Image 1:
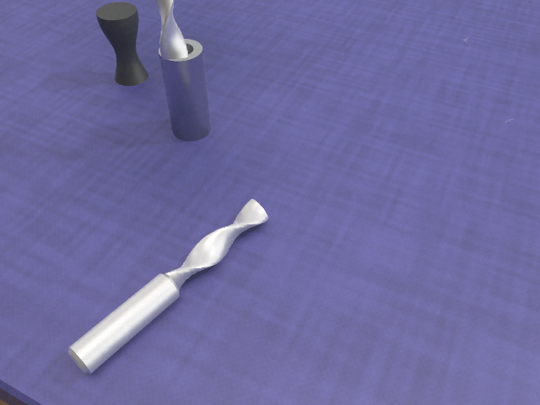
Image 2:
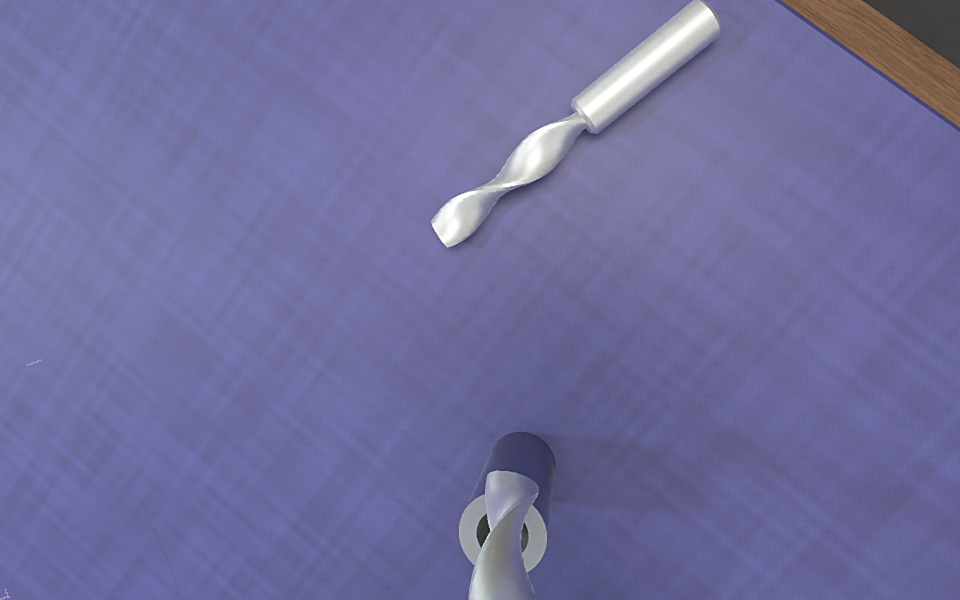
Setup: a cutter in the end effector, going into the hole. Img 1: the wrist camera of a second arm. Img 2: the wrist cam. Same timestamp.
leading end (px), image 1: (175, 57)
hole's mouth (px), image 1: (180, 49)
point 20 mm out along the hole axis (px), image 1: (174, 10)
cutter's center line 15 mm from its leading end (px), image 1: (168, 24)
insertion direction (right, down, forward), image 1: [0.00, 0.69, 0.73]
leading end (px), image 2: (512, 482)
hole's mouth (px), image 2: (502, 534)
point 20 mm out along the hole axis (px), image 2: (490, 578)
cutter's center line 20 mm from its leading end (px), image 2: (507, 545)
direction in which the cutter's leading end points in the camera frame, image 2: [0.11, -0.35, 0.93]
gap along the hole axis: 4.4 mm
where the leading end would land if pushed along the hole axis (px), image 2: (514, 475)
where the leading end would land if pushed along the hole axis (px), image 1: (176, 66)
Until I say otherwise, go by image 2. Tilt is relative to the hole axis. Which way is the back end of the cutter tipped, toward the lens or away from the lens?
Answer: Away from the lens
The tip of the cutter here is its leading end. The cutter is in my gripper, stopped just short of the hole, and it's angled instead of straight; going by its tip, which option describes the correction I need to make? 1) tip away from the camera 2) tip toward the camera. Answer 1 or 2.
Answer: 1
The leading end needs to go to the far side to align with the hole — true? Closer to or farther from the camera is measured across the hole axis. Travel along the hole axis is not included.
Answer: yes
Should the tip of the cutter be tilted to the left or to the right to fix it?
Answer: The tip should be tilted to the right.
